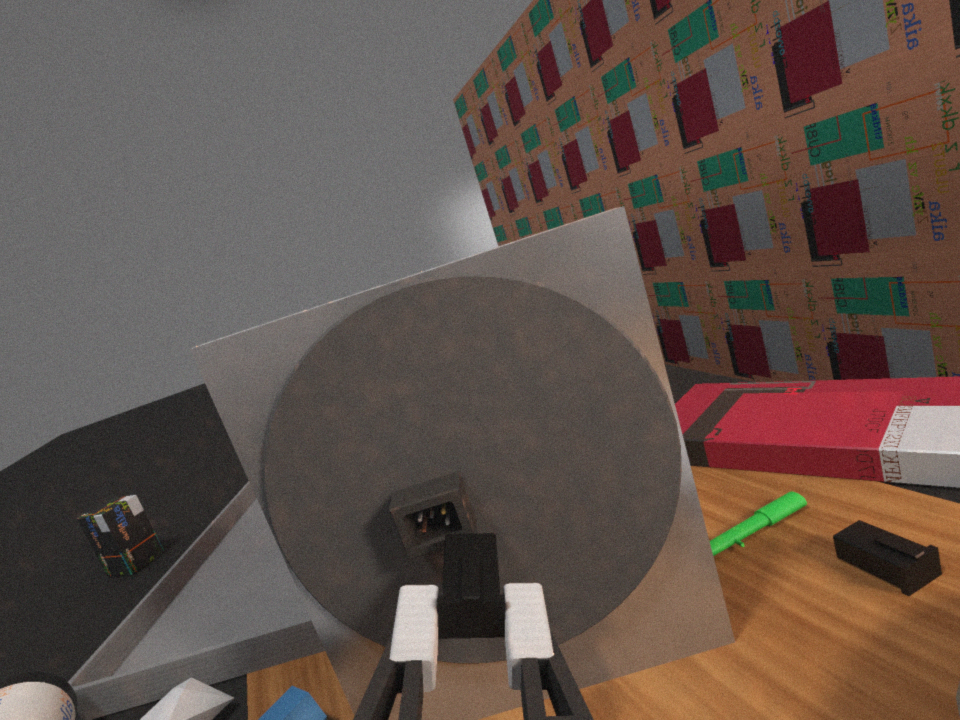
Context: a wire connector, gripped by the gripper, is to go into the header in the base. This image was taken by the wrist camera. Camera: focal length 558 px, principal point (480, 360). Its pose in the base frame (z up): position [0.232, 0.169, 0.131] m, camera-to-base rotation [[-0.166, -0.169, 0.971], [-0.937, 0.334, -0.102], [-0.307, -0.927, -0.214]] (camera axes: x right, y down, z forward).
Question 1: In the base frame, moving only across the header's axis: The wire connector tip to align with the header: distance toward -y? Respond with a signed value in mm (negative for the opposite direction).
-6.9
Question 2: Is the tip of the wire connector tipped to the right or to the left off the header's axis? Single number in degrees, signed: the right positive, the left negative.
0
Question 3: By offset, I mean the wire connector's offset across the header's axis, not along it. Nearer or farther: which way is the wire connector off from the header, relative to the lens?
Farther
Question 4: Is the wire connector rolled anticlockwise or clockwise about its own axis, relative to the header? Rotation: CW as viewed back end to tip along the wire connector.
Clockwise
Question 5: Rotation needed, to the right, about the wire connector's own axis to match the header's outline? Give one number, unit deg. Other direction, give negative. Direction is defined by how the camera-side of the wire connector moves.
-17
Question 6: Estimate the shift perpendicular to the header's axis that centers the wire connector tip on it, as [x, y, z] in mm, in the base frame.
[1.0, 6.9, 7.2]
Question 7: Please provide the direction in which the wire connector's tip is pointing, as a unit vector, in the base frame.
[0.98, -0.18, 0.11]
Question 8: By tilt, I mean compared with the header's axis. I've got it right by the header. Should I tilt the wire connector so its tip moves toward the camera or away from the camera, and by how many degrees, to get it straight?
Tip away from the camera, 7°
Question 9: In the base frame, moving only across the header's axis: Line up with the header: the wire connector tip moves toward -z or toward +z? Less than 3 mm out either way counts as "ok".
+z
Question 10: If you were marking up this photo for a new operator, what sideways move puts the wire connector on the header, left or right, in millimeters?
Left, 9.0 mm
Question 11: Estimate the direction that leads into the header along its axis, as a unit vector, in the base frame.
[0.99, -0.14, 0.00]
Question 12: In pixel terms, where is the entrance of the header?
(433, 525)
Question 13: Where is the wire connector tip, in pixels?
(470, 547)
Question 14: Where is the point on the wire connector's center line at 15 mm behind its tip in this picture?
(471, 593)
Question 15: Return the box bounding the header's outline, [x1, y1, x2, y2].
[401, 500, 464, 549]
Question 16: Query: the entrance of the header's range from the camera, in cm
14.0 cm
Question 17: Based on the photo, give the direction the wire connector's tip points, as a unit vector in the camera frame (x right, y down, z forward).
[-0.02, -0.33, 0.94]
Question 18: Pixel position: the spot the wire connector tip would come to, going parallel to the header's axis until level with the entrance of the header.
(470, 542)
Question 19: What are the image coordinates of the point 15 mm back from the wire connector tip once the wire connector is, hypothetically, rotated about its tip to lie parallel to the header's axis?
(471, 586)
